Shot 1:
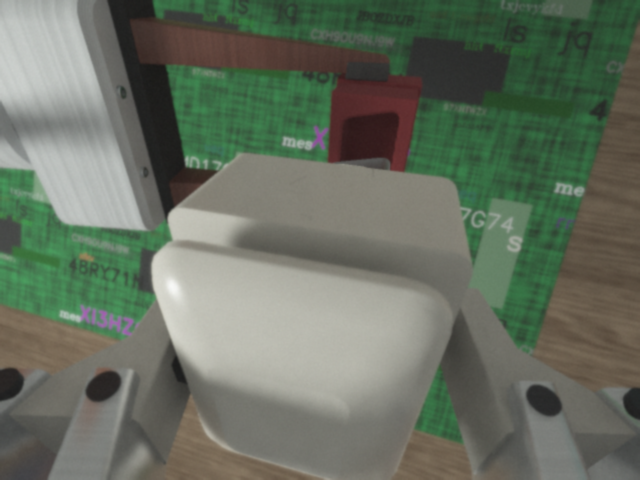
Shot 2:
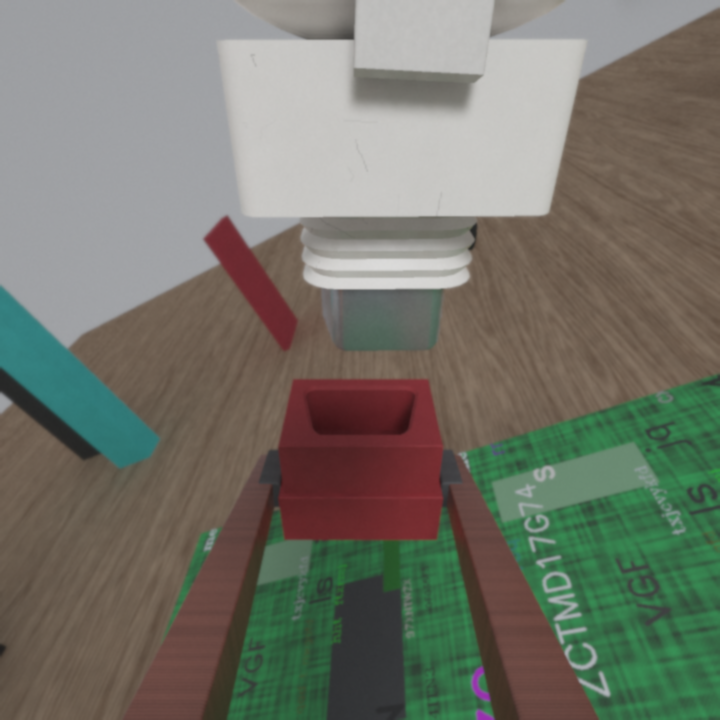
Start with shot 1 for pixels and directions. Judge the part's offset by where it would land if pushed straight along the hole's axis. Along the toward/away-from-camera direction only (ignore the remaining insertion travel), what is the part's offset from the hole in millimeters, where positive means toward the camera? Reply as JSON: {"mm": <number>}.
{"mm": -6}

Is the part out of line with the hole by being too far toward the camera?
No

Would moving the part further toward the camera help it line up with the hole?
Yes
